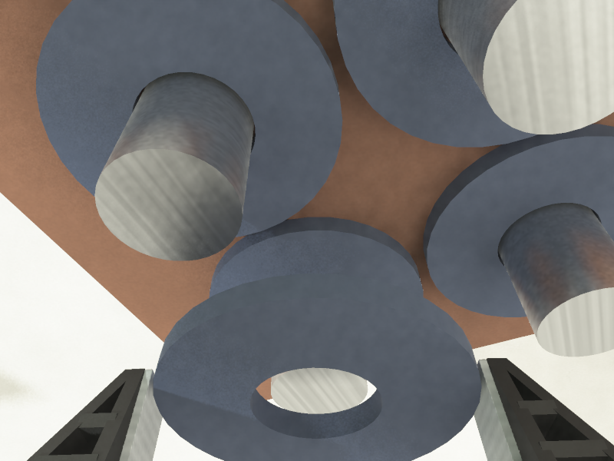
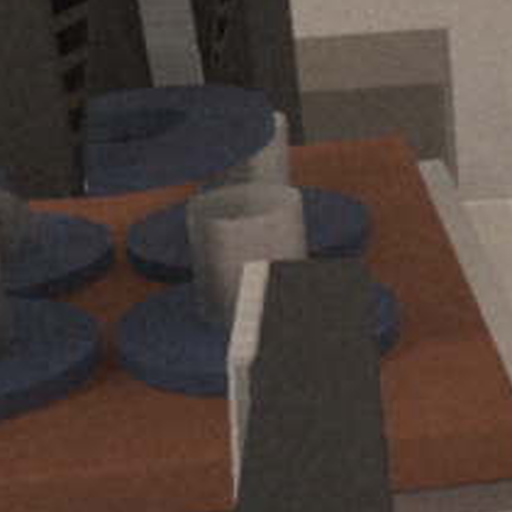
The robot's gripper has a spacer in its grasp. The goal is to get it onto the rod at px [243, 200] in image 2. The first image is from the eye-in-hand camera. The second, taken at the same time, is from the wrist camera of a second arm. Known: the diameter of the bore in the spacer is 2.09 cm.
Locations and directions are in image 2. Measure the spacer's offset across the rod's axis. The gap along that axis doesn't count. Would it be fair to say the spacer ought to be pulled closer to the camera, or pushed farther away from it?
pulled
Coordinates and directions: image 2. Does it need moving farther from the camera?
No.
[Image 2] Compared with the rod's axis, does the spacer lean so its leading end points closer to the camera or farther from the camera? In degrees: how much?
0.6° farther
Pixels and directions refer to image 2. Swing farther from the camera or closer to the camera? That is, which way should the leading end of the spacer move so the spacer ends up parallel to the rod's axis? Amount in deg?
0.6° closer
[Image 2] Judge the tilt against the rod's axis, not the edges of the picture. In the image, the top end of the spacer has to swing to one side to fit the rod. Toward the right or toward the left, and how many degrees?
Toward the right, 2.1°
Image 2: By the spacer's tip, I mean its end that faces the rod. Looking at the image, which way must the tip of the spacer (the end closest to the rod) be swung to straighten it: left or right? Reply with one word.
left
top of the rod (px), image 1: (319, 392)
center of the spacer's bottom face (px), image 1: (316, 380)
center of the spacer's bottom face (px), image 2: (132, 150)
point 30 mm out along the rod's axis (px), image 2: (224, 30)
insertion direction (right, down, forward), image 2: [0.09, 0.93, 0.36]
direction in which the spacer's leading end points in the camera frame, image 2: [0.12, 0.92, 0.37]
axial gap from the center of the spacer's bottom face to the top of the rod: 9.1 mm
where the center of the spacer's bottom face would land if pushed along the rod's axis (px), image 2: (139, 200)
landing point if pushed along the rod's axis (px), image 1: (314, 335)
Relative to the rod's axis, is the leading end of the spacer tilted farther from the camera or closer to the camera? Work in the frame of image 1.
farther
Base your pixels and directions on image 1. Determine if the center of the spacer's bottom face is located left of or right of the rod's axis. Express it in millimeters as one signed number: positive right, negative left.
-0.5
